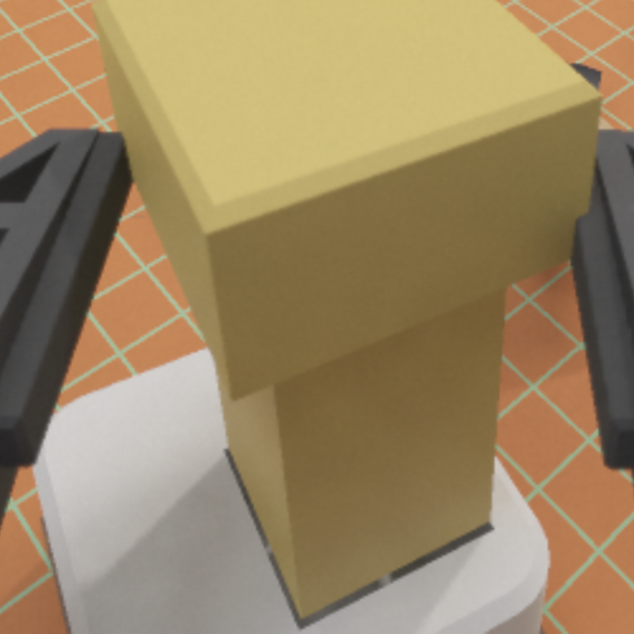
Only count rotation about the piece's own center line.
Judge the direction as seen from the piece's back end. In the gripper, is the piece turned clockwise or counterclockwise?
counterclockwise
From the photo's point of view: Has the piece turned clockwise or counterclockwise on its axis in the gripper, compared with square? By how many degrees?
28° counterclockwise
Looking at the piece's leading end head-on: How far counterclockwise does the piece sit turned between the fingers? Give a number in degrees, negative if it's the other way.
-28
